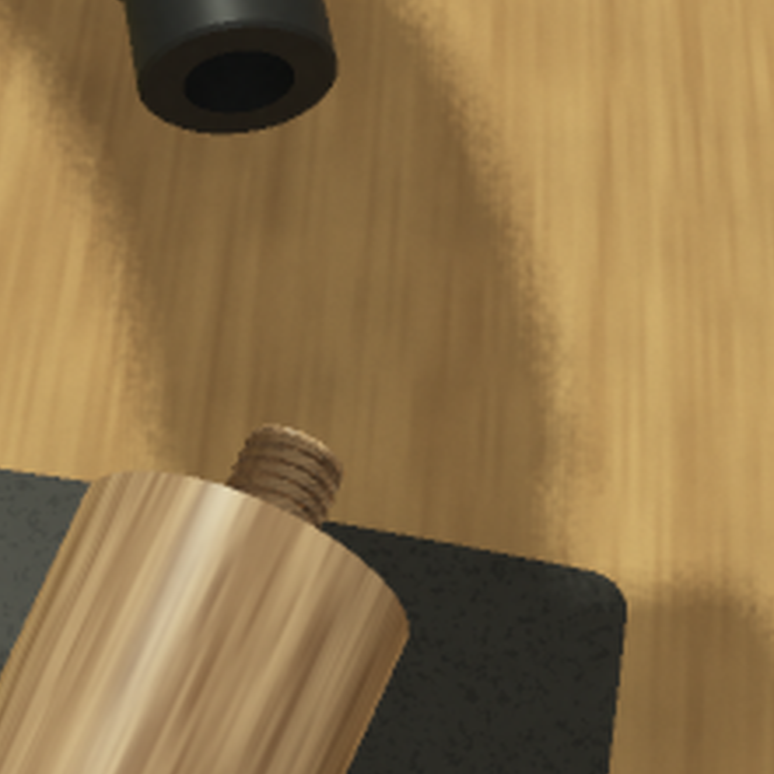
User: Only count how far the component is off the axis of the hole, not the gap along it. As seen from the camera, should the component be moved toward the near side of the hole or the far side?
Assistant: near
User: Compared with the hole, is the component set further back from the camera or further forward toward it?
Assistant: Further back
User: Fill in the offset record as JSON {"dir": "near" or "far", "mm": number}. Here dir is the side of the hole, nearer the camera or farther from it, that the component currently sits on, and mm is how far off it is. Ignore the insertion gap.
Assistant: {"dir": "far", "mm": 8}
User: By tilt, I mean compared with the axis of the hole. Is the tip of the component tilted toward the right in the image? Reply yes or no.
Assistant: yes
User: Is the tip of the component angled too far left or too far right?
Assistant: Too far right
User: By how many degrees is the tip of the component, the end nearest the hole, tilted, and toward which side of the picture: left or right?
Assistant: 29° to the right
